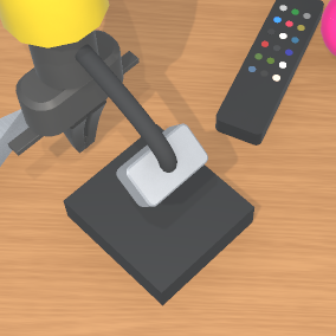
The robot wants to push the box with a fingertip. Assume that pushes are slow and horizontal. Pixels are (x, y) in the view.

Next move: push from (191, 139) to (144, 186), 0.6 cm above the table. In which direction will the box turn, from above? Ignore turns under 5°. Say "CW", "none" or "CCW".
CCW
